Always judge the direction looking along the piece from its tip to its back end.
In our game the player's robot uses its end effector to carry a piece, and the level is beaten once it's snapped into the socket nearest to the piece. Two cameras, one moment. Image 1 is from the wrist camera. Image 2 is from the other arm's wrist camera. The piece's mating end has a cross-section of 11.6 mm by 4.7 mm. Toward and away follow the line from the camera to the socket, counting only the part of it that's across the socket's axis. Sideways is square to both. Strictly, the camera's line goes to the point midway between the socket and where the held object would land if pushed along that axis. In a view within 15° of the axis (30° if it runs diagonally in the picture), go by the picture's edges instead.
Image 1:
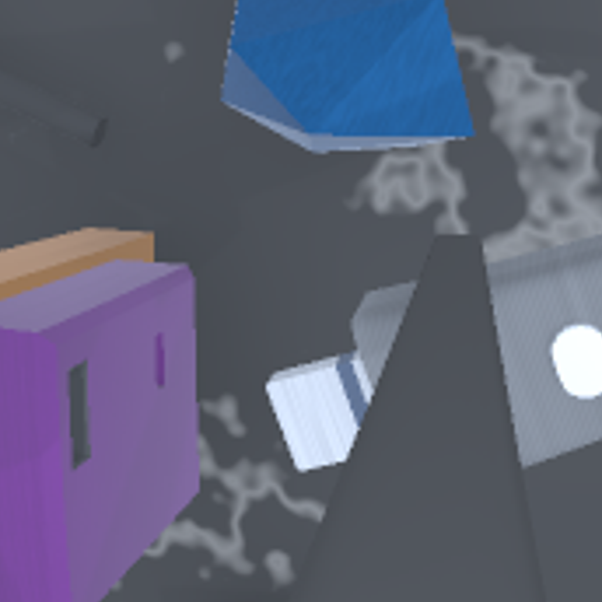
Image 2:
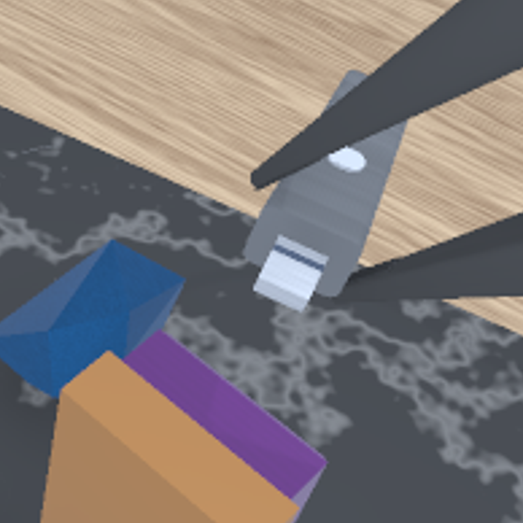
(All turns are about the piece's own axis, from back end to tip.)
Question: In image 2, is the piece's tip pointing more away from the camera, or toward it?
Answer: toward
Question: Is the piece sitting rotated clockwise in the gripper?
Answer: no
